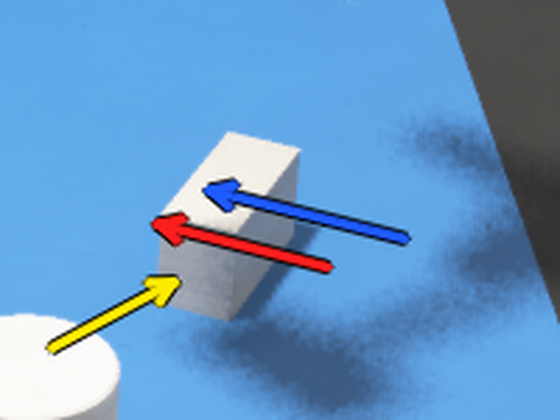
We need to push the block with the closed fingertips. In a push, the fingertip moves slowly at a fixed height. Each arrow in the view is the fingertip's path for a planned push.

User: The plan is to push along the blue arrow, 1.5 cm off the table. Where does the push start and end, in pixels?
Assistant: From (404, 238) to (210, 190)

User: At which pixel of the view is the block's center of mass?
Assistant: (229, 225)

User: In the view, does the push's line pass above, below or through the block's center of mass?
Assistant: Above it

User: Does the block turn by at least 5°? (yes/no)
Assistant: yes
